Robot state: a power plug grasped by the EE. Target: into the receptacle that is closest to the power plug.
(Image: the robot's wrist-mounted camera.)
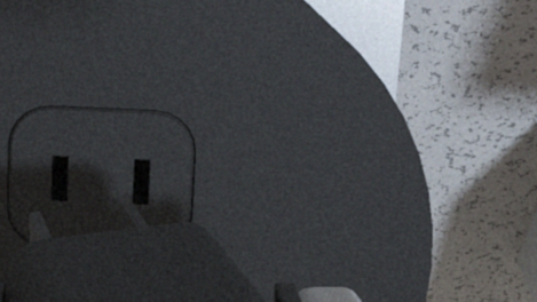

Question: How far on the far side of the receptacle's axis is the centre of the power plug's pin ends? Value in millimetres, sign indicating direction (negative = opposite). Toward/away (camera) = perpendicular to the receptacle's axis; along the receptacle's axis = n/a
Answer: 0
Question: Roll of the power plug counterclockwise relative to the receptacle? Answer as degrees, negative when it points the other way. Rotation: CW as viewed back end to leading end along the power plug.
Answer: 2
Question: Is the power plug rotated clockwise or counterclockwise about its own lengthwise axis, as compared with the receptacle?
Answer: Counterclockwise
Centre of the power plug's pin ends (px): (80, 227)
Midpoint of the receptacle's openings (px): (100, 180)
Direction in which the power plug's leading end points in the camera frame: [-0.26, -0.20, 0.95]
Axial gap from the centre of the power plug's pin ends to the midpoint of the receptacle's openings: 18 mm
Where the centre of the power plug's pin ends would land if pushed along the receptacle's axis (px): (87, 180)
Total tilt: 17°
